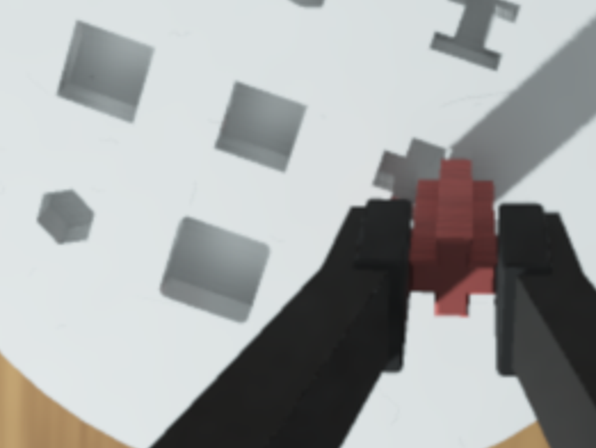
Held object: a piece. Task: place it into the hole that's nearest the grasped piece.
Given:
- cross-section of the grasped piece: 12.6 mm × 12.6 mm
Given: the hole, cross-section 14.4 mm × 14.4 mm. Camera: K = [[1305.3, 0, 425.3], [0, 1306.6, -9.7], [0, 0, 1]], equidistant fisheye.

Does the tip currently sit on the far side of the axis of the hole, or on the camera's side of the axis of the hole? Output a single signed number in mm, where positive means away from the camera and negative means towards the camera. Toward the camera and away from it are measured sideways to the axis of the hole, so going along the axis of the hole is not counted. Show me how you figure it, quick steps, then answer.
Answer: Tip at (455, 193), hole at (418, 181)
Gap along the axis ≈ 1.1 mm
Pushed straight in, it lands at (455, 190)
Its miss has a component of 6.8 px away from the camera
Scale that way ≈ 5.52 px/mm
Offset = 6.8 / 5.52 = 1.2 mm
Answer: 1.2
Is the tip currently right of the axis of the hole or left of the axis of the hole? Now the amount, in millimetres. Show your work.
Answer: Tip at (455, 193), hole at (418, 181)
Gap along the axis ≈ 1.1 mm
Pushed straight in, it lands at (455, 190)
Its miss has a component of 38.0 px right
Scale that way ≈ 5.94 px/mm
Offset = 38.0 / 5.94 = 6.4 mm
Answer: Right, 6.4 mm
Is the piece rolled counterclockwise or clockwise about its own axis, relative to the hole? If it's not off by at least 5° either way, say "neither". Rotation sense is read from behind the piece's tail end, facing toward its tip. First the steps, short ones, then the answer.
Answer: Across its tip, its midline runs from (421, 192) to (489, 194)
Matched to the hole, that would run from (423, 182) to (487, 203)
So it's rolled about 18° counterclockwise
Answer: Counterclockwise
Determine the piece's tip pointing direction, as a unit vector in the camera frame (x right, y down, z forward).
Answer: [0.03, -0.22, 0.98]
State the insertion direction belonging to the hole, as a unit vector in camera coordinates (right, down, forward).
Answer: [0.03, -0.22, 0.98]
